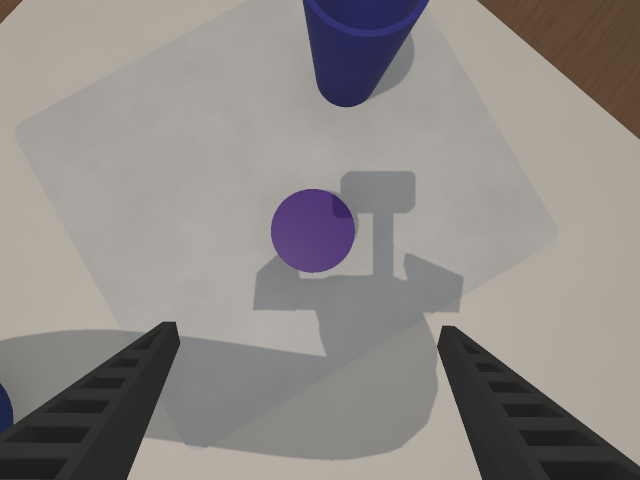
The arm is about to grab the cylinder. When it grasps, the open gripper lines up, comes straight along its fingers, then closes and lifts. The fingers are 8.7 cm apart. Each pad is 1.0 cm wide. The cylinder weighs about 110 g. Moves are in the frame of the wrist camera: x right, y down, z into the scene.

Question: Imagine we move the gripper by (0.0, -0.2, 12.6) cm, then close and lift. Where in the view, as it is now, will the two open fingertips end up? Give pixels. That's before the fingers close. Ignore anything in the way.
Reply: (253, 281) and (376, 283)

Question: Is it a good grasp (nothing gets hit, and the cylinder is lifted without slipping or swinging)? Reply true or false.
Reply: false
